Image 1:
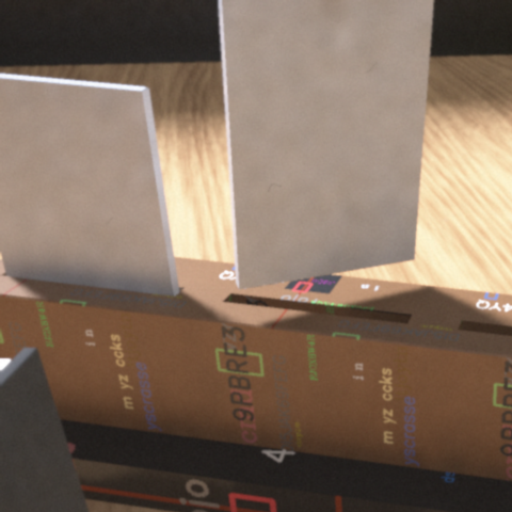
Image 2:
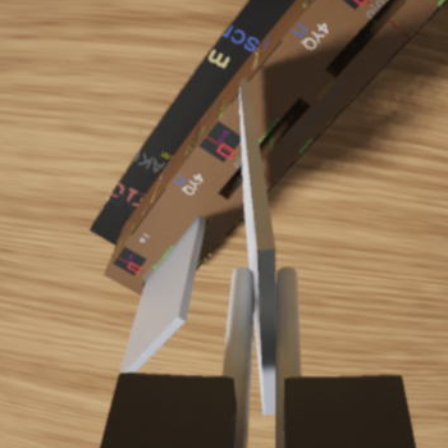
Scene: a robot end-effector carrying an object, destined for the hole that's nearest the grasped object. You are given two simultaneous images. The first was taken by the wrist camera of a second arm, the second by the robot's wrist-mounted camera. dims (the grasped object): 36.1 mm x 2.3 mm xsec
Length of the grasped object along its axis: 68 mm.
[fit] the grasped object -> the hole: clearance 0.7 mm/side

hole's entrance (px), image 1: (317, 308)
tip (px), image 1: (329, 271)
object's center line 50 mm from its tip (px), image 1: (331, 18)
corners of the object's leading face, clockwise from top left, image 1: (236, 284), (410, 255), (414, 260), (239, 290)
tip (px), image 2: (246, 146)
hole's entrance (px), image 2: (261, 151)
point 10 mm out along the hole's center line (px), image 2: (260, 169)
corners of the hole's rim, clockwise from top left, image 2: (299, 97), (310, 105), (227, 200), (217, 193)
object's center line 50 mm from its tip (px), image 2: (259, 269)
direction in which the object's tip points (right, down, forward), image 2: [-0.09, -0.57, 0.81]
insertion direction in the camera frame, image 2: [0.01, -0.59, 0.80]
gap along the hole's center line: 5 mm
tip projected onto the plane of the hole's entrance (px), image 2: (247, 138)
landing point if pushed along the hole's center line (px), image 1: (330, 295)

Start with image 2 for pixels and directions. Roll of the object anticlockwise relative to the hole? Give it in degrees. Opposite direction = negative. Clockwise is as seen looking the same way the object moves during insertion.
38.4

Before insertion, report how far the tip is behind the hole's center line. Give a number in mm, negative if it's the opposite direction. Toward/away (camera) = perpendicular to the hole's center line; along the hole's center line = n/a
-4

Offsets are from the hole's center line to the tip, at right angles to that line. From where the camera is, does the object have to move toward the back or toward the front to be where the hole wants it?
back

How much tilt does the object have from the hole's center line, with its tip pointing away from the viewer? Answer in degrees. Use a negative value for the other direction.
1.9

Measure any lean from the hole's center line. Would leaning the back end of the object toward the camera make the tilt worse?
Yes

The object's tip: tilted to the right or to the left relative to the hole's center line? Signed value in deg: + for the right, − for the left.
-5.8

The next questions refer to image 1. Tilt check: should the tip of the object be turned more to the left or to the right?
right

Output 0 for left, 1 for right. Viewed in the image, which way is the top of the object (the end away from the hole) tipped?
1
